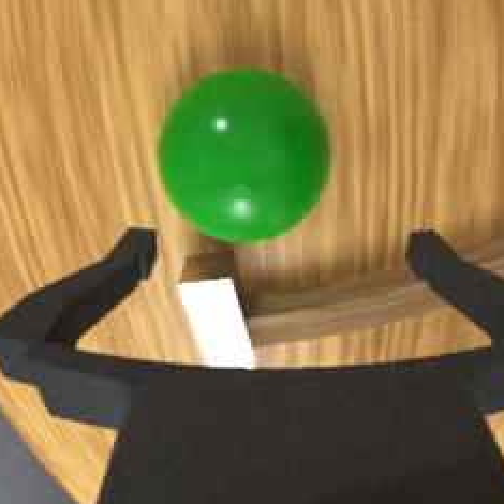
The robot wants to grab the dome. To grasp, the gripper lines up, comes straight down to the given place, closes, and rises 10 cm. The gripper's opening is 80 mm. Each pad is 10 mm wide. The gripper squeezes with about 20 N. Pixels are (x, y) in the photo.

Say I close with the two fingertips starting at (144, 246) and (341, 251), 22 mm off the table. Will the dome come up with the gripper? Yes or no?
No
